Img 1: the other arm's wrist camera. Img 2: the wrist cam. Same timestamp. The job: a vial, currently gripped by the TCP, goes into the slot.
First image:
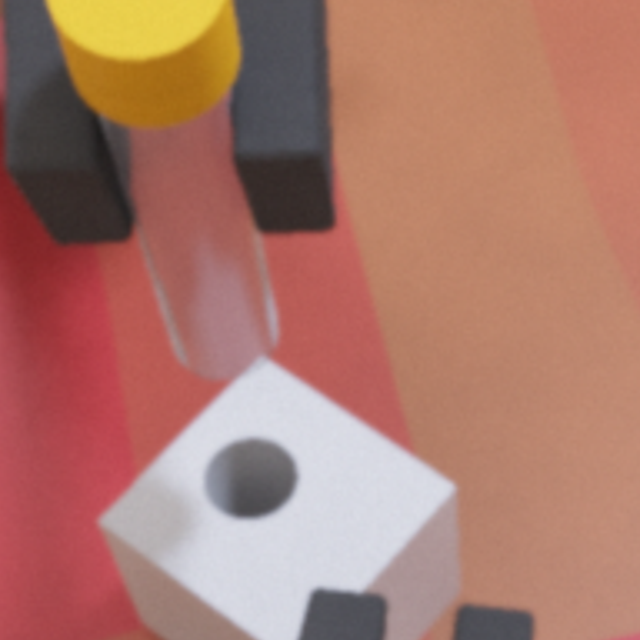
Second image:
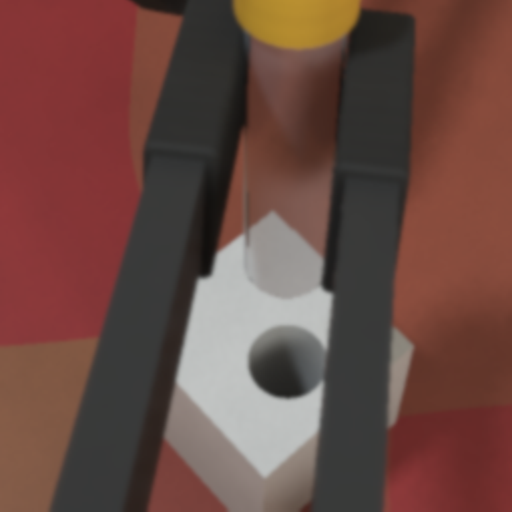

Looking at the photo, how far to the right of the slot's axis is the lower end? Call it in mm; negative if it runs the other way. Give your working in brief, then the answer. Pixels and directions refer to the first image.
Lower end at [225, 337], slot at [251, 478]
Gap along the axis ≈ 30.4 mm
Pushed straight in, it lands at [260, 475]
Its miss has a component of 9.6 px right
Scale that way ≈ 7.79 px/mm
Offset = 9.6 / 7.79 = 1.2 mm
Answer: 1.2
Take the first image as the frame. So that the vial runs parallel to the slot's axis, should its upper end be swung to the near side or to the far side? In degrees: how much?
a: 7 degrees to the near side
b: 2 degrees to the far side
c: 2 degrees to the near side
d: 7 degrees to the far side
d
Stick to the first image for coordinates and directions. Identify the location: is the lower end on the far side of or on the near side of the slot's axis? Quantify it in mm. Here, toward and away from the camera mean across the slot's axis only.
0.0 mm
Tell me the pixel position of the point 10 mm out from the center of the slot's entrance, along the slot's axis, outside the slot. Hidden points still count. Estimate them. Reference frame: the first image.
[240, 436]
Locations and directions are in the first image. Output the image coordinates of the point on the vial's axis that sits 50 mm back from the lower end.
[154, 52]
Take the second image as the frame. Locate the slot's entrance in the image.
[287, 361]
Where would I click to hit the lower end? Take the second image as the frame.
[286, 266]
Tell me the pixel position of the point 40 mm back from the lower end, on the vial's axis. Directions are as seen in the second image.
[294, 63]
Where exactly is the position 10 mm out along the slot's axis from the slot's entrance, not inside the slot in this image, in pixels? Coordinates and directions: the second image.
[289, 332]
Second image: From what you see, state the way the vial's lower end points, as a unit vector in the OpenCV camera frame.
[-0.04, 0.72, 0.69]
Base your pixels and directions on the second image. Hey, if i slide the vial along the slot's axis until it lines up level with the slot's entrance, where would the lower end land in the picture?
[279, 362]
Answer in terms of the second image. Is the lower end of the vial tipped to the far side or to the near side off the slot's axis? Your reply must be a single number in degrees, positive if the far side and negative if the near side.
-7
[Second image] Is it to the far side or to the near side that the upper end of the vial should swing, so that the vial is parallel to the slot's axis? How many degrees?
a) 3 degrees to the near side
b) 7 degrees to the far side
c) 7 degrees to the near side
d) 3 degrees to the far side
c
